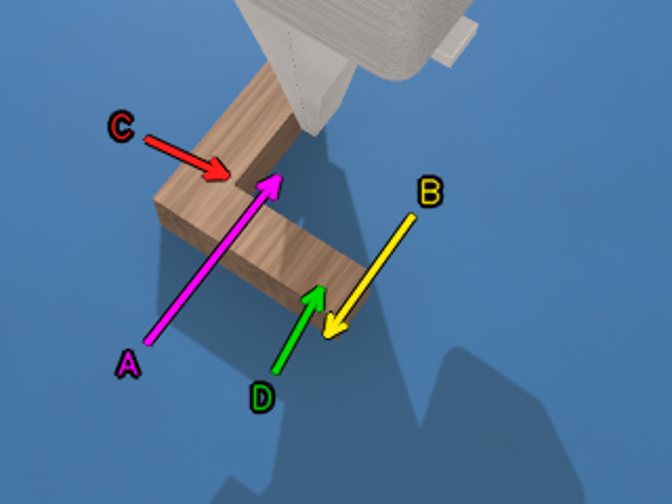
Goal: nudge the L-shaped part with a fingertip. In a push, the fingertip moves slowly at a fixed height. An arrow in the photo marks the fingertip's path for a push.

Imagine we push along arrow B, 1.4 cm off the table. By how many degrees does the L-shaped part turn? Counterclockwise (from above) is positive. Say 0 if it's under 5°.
-28
